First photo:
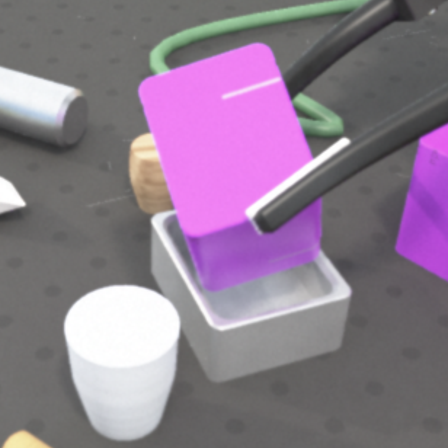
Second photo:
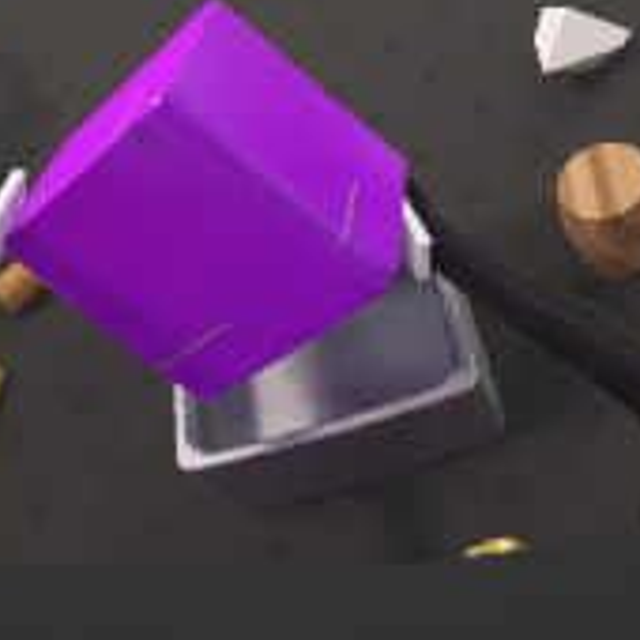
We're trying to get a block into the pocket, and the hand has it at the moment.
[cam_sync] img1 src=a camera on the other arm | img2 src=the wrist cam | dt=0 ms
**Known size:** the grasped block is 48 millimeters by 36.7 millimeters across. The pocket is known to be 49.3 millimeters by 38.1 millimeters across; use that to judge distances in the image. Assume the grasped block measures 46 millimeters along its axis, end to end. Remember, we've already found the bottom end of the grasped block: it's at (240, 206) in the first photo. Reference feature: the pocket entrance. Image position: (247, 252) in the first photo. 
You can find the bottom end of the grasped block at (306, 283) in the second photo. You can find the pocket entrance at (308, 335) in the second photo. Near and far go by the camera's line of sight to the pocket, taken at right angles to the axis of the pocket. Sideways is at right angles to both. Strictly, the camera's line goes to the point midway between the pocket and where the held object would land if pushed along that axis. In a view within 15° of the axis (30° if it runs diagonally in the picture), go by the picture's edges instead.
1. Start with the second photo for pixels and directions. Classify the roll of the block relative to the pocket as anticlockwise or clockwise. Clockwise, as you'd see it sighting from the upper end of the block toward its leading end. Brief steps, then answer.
Across its leading end, its midline runs from (221, 340) to (402, 214)
Matched to the pocket, that would run from (219, 349) to (403, 205)
So it's rolled about 6° clockwise
Answer: Clockwise
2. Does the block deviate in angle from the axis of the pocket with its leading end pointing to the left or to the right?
Right
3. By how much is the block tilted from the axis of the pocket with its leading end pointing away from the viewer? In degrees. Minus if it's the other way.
-27
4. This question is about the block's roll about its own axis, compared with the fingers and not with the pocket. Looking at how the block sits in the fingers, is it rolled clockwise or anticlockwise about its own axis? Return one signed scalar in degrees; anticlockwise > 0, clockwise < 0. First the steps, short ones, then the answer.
Across its leading end, its midline runs from (221, 340) to (402, 214)
Square in the fingers, that would run from (217, 366) to (399, 191)
So it's rolled about 20° clockwise
Answer: -20
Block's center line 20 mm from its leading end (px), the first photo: (235, 178)
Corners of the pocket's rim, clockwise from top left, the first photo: (163, 219), (269, 195), (338, 288), (221, 319)
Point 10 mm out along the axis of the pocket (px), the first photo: (249, 227)
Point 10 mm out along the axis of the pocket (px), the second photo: (288, 309)
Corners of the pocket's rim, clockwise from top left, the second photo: (186, 296), (411, 220), (456, 375), (193, 452)
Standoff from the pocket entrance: 14.4 mm
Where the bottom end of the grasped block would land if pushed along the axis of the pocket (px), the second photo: (334, 322)
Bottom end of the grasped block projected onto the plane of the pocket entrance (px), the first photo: (237, 242)
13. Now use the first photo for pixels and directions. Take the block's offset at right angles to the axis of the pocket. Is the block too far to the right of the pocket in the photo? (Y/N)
N
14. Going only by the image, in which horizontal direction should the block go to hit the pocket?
Rightward
